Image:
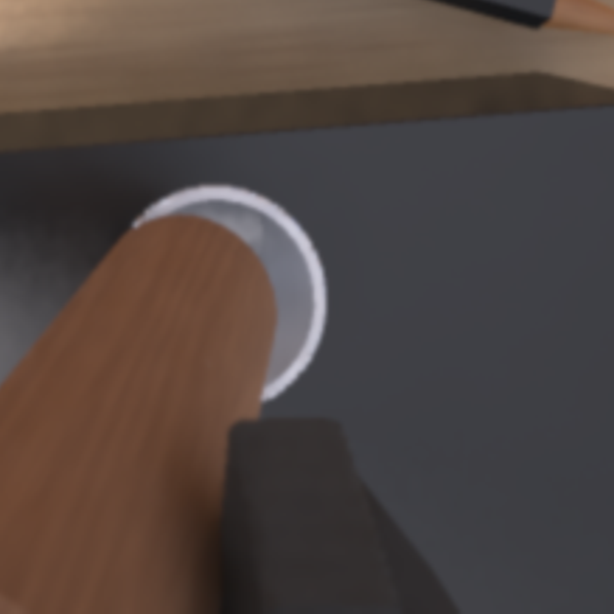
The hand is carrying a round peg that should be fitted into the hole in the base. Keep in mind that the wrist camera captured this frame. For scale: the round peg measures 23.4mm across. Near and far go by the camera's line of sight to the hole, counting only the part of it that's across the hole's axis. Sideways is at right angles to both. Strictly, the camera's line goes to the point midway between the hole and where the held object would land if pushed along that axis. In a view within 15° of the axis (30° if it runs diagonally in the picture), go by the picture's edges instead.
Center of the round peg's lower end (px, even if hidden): (188, 300)
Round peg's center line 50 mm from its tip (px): (106, 473)
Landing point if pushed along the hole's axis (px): (185, 294)
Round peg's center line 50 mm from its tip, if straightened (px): (268, 486)

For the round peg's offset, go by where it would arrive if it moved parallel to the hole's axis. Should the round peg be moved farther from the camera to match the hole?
Yes

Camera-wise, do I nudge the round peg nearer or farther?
farther

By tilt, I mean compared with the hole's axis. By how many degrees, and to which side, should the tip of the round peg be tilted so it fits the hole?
14° to the left

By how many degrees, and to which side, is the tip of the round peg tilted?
14° to the right

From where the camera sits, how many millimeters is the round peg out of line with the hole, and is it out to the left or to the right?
4 mm, to the left

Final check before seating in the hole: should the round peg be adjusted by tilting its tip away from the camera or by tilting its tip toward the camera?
It should be adjusted by tilting its tip 7° toward the camera.

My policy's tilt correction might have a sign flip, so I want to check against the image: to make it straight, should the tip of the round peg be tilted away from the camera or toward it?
The tip should be tilted toward the camera.
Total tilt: 16°
